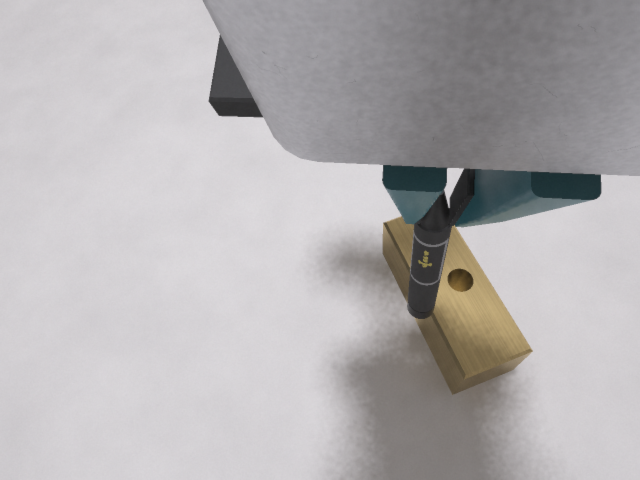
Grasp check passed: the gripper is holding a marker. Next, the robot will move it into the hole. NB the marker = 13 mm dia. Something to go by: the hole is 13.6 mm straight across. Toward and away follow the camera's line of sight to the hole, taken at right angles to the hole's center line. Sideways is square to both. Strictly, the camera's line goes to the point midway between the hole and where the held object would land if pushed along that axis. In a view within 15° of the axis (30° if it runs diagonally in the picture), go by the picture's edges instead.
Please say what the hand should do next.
Shift the marker 15 mm right and 27 mm farther from the camera. Then slide it straight in.
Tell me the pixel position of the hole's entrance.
(460, 280)
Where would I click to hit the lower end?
(420, 307)
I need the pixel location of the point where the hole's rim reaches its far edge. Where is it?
(463, 269)
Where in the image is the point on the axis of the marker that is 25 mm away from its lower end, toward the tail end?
(423, 285)
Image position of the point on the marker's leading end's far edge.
(423, 297)
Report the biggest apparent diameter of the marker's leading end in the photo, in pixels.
23
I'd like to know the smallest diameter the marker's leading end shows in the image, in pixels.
20
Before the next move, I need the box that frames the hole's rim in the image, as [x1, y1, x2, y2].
[447, 268, 473, 291]
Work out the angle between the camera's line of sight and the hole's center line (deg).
27
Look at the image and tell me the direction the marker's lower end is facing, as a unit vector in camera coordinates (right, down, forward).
[0.11, 0.54, 0.84]
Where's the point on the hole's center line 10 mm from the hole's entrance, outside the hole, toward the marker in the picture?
(463, 271)
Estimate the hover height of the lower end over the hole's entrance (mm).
11
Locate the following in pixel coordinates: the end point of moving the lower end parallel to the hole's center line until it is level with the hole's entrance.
(418, 315)
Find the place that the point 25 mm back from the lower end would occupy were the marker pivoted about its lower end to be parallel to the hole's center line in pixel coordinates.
(425, 286)
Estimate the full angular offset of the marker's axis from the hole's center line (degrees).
2
